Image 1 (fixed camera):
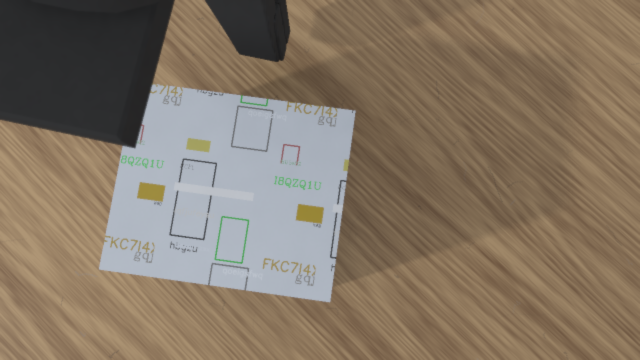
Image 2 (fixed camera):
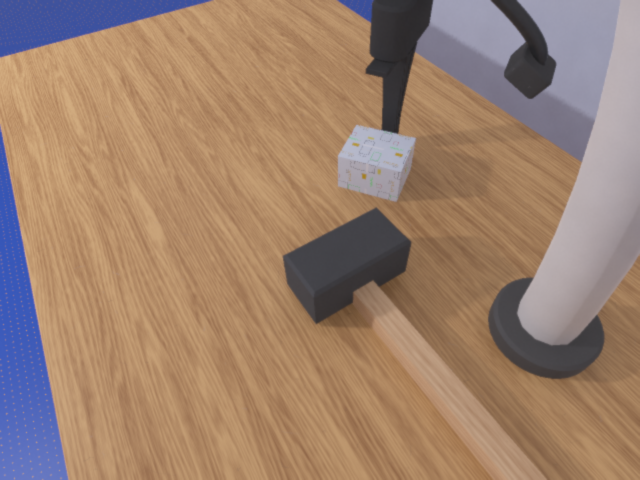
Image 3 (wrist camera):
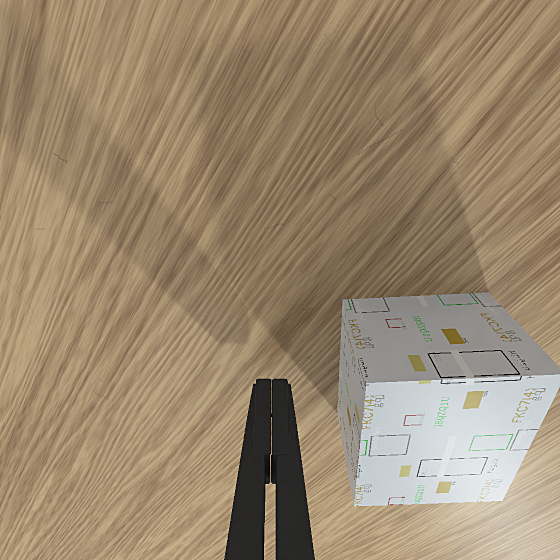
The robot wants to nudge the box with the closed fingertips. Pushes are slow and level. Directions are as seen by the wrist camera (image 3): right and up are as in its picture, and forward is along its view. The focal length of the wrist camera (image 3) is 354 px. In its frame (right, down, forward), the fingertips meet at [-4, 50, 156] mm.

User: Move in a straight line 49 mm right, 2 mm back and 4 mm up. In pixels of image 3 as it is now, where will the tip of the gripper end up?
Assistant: [385, 384]

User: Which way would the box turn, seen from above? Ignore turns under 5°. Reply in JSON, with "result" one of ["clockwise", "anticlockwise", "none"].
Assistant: {"result": "none"}
